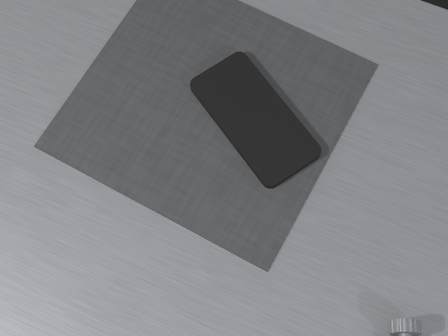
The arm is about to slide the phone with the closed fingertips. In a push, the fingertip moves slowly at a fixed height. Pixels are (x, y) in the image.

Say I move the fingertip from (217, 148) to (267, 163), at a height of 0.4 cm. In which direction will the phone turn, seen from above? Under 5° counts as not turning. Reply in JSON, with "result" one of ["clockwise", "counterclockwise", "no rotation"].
{"result": "counterclockwise"}
